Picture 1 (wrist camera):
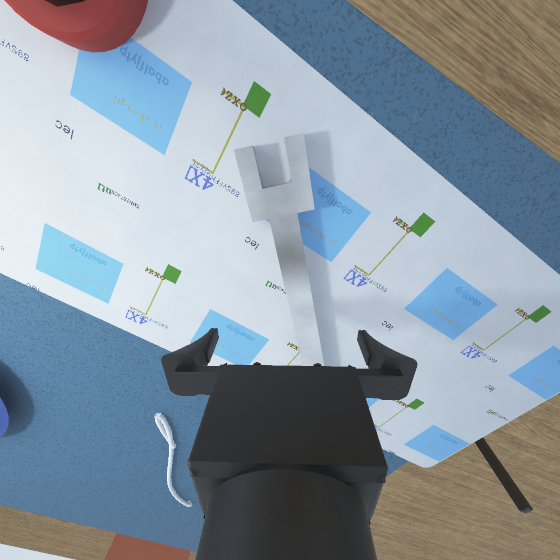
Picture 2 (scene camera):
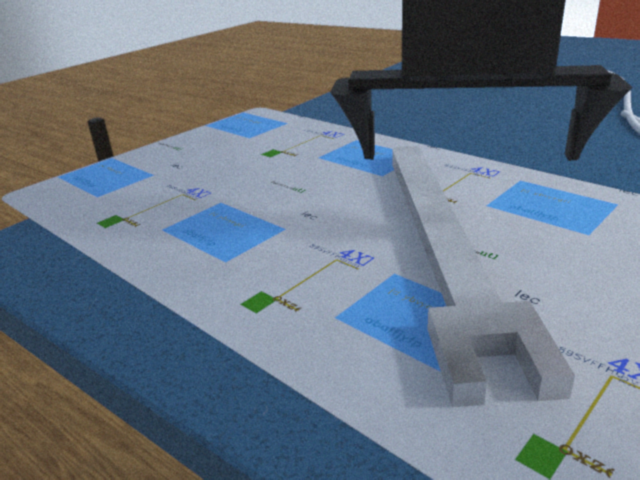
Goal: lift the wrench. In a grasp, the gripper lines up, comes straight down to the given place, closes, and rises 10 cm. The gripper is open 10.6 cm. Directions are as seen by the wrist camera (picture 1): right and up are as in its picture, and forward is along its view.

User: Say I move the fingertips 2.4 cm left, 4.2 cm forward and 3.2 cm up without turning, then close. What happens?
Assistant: It's held firmly, and lifts cleanly.
